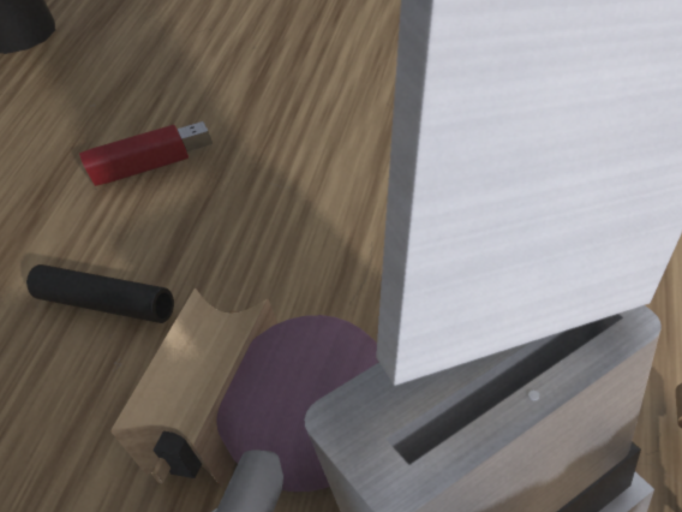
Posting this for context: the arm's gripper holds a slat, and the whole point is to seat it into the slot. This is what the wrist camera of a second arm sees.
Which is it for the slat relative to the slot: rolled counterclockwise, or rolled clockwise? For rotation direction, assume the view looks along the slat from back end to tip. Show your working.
Across its tip, its midline runs from [385, 372] to [639, 292]
Matched to the slot, that would run from [398, 389] to [625, 279]
So it's rolled about 9° clockwise
Answer: Clockwise
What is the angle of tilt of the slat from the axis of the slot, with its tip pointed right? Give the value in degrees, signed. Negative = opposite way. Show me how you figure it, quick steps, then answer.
Tip at [524, 328]
30 mm back along its center line: [569, 168]
If it were straight, that would be at [527, 176]
The difference has a component of 41.9 px right
At about 7.53 px/mm, that's 41.9 / 7.53 = 5.6 mm
Its back end leans asin(5.6 / 30) = 11° that way, so its tip points left
Answer: -11
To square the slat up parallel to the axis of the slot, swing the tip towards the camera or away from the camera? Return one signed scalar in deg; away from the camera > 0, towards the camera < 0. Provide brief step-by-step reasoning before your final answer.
If it were straight, the slat would be seen about 41° from end-on
It's seen about 47° from end-on
Its back end leans 47 - 41 = 6° away from the camera, so its tip points towards the camera
Answer: 6
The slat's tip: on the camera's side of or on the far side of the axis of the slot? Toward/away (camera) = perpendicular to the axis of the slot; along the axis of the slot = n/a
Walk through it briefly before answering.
Tip at [524, 328], slot at [511, 374]
Gap along the axis ≈ 15.2 mm
Pushed straight in, it lands at [522, 384]
Its miss has a component of 9.0 px towards the camera
Scale that way ≈ 4.34 px/mm
Offset = 9.0 / 4.34 = 2.1 mm
Answer: Camera's side
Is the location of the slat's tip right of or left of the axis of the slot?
Right
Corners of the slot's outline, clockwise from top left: [385, 438], [598, 297], [623, 317], [409, 465]
